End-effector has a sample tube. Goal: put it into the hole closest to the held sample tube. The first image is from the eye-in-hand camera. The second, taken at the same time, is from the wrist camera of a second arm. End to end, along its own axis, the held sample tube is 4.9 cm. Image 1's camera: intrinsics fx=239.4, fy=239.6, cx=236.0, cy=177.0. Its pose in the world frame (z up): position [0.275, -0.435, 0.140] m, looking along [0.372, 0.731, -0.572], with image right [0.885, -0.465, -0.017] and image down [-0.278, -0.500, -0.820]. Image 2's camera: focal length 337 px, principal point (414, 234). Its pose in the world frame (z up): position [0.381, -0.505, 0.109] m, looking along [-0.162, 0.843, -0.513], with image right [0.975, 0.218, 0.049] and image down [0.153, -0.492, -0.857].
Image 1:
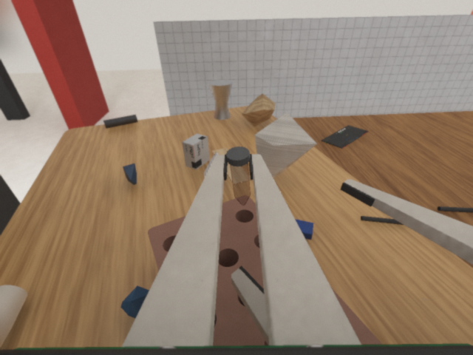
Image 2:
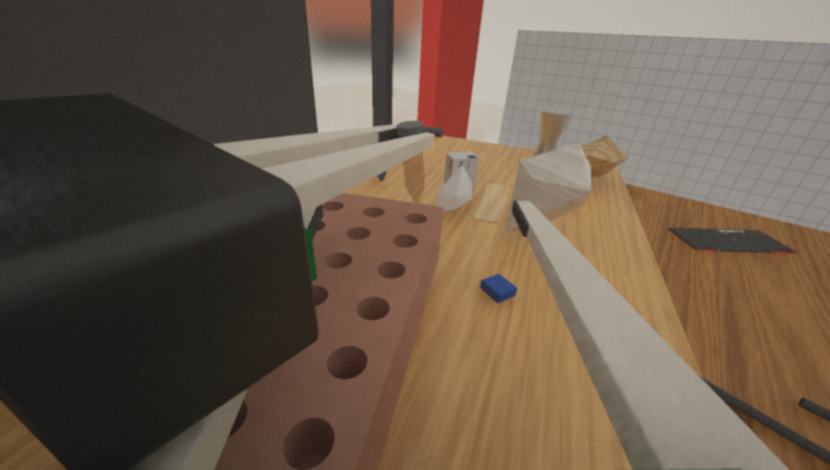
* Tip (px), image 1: (243, 204)
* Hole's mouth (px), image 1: (244, 215)
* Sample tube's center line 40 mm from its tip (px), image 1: (239, 164)
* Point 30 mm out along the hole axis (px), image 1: (244, 186)
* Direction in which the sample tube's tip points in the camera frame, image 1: [0.09, 0.75, 0.66]
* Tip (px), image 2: (416, 201)
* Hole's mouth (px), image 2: (415, 218)
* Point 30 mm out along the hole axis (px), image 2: (418, 175)
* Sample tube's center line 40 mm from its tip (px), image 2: (411, 140)
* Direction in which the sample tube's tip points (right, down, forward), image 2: [0.08, 0.83, 0.54]
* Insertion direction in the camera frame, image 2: [-0.05, 0.86, 0.51]
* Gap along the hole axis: 11.7 mm
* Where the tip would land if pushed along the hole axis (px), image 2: (415, 217)
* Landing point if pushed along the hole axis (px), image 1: (243, 215)
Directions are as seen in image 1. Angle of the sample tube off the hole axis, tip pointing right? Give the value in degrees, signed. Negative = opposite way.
4
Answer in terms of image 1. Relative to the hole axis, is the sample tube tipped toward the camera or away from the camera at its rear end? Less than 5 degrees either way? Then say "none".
Toward
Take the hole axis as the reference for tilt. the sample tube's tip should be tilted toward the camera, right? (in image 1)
yes
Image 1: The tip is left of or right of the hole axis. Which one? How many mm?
Left, 0.9 mm
